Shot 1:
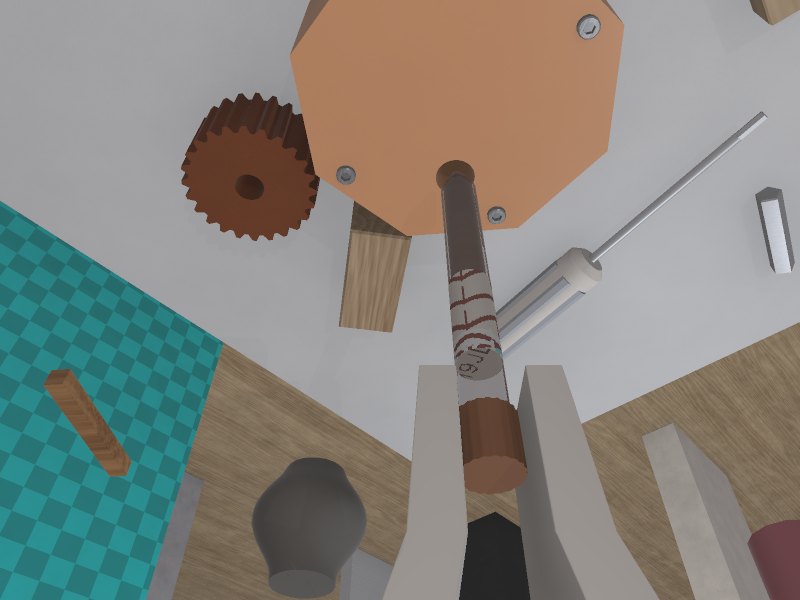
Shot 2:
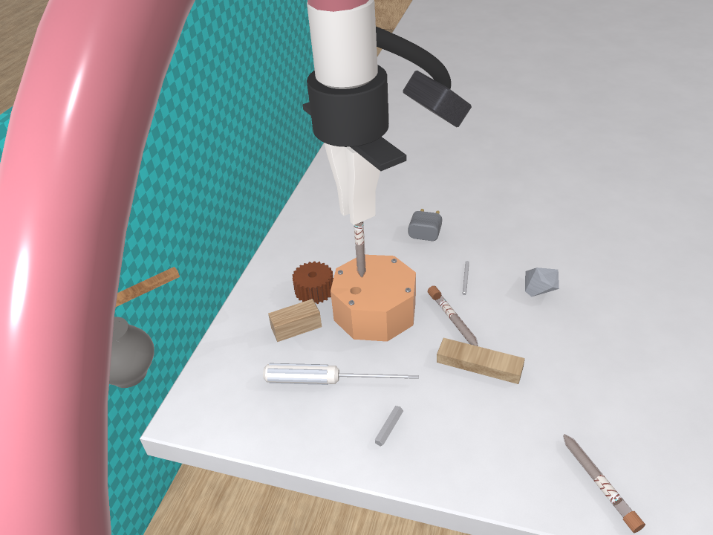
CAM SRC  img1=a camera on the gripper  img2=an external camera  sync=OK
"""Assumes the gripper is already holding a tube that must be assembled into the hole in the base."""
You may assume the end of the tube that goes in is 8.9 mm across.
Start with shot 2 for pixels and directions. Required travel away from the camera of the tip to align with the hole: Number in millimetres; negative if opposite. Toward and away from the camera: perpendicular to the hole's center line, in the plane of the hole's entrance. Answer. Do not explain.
-5.0
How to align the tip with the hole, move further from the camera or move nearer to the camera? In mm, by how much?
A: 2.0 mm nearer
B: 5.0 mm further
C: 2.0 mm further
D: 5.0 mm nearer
D
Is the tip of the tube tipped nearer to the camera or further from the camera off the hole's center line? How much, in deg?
Further, 0.3°
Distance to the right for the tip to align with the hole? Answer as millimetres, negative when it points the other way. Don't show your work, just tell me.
-7.2
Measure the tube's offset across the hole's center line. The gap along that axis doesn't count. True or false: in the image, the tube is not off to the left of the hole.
True
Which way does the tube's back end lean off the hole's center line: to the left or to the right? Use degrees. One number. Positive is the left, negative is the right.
-0.3
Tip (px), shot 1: [456, 174]
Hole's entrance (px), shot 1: [455, 177]
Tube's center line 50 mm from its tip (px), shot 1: [471, 302]
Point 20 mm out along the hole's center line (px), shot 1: [459, 217]
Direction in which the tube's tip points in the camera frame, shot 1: [-0.01, -0.67, 0.74]
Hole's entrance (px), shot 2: [355, 290]
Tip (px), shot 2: [361, 276]
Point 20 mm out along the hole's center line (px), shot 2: [354, 275]
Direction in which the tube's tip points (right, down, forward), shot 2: [0.05, 0.75, 0.66]
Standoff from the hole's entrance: 13.1 mm
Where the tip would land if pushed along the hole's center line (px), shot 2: [362, 286]
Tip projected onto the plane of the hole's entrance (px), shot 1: [453, 150]
